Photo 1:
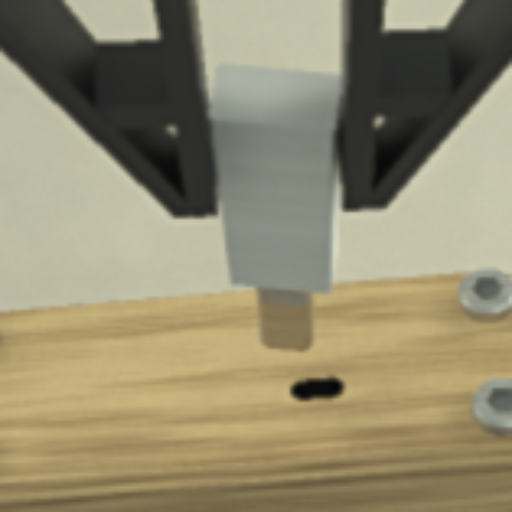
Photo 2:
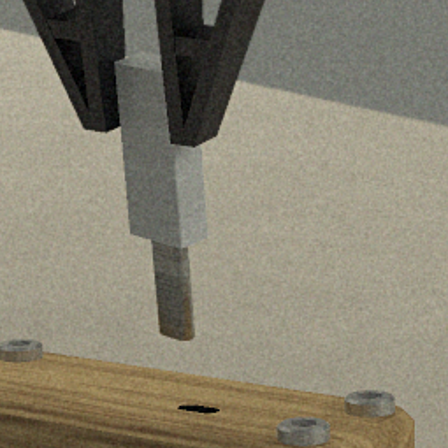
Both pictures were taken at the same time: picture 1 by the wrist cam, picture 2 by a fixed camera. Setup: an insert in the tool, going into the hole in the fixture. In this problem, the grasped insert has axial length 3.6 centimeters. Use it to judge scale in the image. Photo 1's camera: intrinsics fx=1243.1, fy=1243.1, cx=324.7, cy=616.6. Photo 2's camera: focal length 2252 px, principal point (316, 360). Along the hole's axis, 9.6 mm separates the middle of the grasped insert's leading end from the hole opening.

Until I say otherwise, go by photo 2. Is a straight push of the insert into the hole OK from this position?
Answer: No. Swing the insert's tail end 3° right and 10° to the far side, pivoting on its tip. Turn it 9° counterclockwise, as seen from its tail end. Move the insert 2.4 mm right and 0.8 mm to the near side. Then push it straight in.

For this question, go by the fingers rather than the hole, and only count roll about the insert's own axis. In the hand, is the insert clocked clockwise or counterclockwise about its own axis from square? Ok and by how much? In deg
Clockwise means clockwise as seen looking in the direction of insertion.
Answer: clockwise, 9°
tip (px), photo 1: (287, 340)
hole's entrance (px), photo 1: (317, 389)
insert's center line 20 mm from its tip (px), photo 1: (281, 222)
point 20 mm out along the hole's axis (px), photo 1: (301, 259)
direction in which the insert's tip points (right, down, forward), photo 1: [-0.01, 0.29, 0.96]
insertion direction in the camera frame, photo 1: [0.07, 0.44, 0.90]
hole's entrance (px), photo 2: (198, 408)
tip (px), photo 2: (177, 334)
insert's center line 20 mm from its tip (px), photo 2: (164, 185)
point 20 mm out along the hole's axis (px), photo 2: (193, 254)
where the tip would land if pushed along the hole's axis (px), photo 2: (179, 407)
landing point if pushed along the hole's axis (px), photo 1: (295, 396)

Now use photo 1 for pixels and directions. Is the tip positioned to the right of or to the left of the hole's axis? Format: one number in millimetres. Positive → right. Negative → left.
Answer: -2.4

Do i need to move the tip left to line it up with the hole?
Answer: no
